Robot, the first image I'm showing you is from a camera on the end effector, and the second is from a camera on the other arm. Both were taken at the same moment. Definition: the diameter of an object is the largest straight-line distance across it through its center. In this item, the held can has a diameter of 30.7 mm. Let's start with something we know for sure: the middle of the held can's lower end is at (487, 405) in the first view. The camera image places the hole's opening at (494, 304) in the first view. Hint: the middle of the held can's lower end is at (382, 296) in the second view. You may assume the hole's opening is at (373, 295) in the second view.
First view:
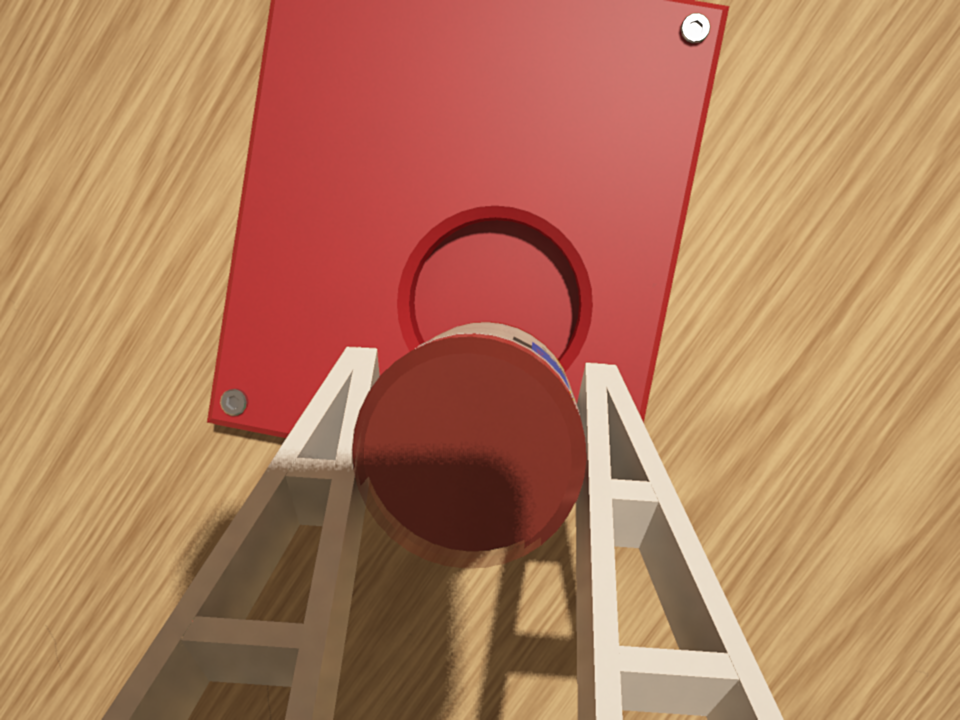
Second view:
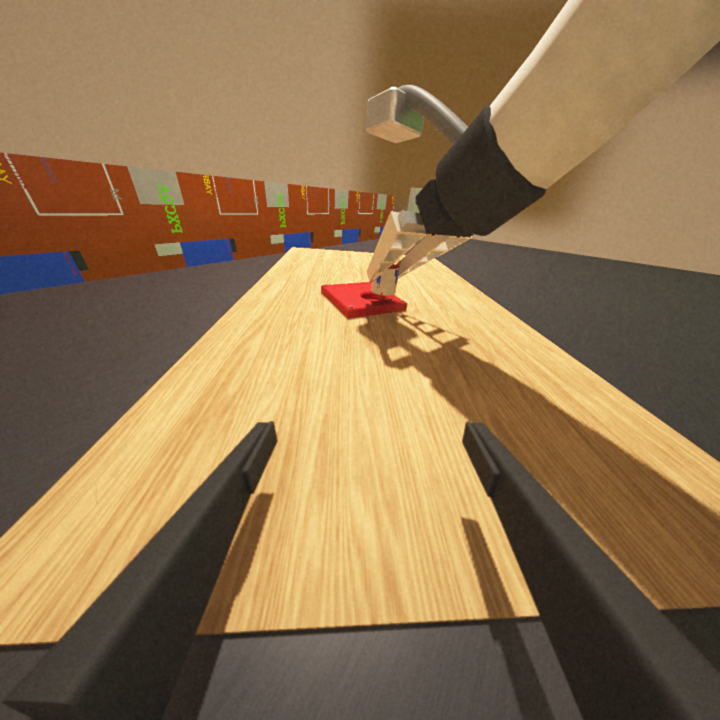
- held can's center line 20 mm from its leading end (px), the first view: (480, 423)
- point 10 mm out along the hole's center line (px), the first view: (491, 306)
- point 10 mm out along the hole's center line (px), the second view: (374, 288)
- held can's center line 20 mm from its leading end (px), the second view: (384, 280)
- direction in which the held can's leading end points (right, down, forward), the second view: [-0.07, 0.83, 0.55]
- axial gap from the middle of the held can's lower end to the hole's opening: 5.2 mm
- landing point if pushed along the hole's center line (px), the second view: (382, 300)
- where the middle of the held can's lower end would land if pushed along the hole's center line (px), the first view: (488, 401)
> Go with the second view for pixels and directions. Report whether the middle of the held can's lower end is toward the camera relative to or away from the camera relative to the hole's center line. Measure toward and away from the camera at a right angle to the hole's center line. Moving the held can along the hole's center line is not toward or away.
toward
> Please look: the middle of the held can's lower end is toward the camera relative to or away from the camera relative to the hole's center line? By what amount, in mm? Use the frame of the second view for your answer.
14.0 mm toward
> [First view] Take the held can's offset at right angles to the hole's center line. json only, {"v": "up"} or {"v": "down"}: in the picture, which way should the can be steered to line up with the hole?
{"v": "up"}
